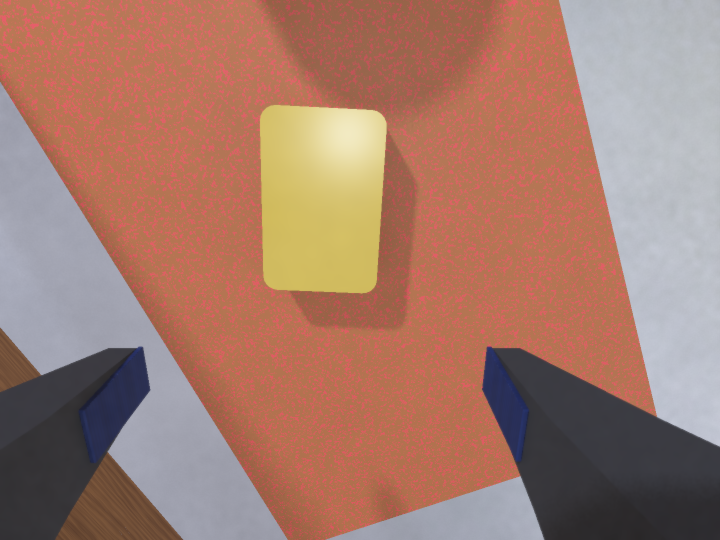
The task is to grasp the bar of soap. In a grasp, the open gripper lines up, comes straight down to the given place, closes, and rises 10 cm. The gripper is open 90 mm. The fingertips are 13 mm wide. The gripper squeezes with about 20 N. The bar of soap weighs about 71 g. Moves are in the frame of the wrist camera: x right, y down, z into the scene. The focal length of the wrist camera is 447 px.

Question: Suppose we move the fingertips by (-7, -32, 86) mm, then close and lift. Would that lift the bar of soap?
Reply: Yes.
